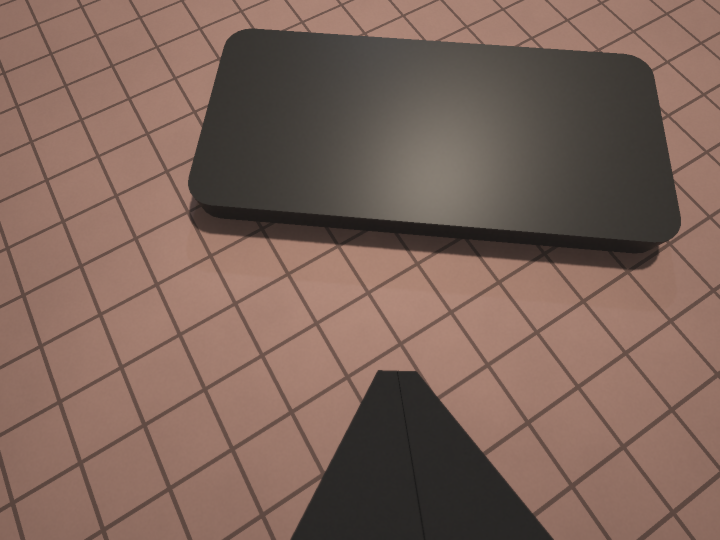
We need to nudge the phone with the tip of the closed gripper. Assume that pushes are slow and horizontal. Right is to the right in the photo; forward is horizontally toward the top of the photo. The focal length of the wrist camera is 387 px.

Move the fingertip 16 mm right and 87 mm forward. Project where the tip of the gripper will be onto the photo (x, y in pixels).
(433, 137)

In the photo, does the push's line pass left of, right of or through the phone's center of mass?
Through it

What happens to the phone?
It slides along with almost no turn.

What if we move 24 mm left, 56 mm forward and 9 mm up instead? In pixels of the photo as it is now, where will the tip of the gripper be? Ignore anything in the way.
(318, 201)

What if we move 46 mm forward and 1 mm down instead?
(391, 241)
